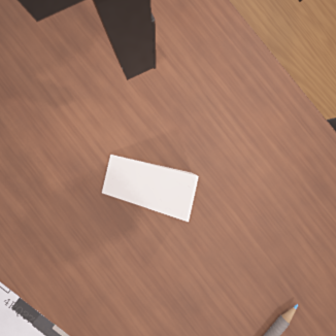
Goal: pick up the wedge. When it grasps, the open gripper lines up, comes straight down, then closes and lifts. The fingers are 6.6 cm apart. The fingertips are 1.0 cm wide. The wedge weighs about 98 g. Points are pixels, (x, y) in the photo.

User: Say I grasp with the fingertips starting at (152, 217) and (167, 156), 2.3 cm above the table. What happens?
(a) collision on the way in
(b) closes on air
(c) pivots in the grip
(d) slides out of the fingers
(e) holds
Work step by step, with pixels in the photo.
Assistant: Way in: clear.
The fingers overlap it by 1.3 cm from their tips.
Width at the pads: 4.3 cm
Once gripped, the pads press on it head-on.
Weight: about 98 g
Center of mass: (159, 187), 0.1 cm horizontally from the middle of where it's gripped
The pads can hold that.
Answer: e
